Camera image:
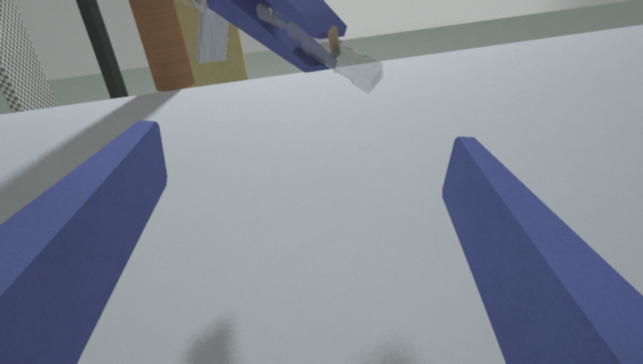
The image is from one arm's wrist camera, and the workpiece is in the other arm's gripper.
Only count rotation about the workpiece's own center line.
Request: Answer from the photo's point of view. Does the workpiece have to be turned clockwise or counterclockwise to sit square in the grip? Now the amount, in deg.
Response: 31 degrees clockwise
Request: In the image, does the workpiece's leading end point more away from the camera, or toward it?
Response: toward
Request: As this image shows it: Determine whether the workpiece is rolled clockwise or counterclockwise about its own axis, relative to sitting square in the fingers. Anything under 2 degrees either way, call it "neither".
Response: counterclockwise
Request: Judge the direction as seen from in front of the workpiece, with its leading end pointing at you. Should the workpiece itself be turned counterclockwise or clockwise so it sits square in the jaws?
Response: clockwise
